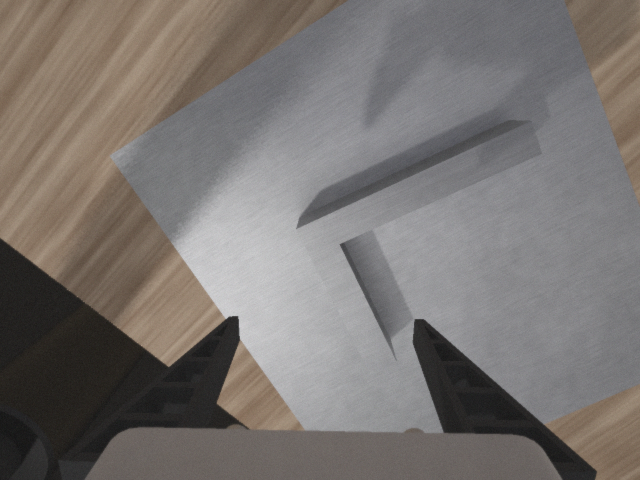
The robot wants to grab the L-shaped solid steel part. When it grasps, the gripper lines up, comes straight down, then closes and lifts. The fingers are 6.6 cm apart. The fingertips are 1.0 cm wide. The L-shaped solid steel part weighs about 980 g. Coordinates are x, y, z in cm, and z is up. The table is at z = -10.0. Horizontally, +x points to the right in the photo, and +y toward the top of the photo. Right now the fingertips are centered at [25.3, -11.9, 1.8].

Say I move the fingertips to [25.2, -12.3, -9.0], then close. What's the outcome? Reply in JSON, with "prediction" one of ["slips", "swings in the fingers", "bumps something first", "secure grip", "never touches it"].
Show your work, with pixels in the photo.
Open fingertips: [272, 247] and [377, 248]
Their height above the table: 1.0 cm
Way in: clear.
The fingers overlap it by 1.9 cm from their tips.
Width at the pads: 2.5 cm
Once gripped, the pads press on it about 25° from head-on.
Weight: about 980 g
Center of mass: [387, 234], 3.9 cm horizontally from the middle of where it's gripped
That's more twist than the pads can resist.
Answer: {"prediction": "swings in the fingers"}

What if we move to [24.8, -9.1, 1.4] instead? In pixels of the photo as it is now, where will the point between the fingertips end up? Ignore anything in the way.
[312, 255]

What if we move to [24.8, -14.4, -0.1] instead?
[313, 356]

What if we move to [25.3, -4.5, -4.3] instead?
[327, 122]
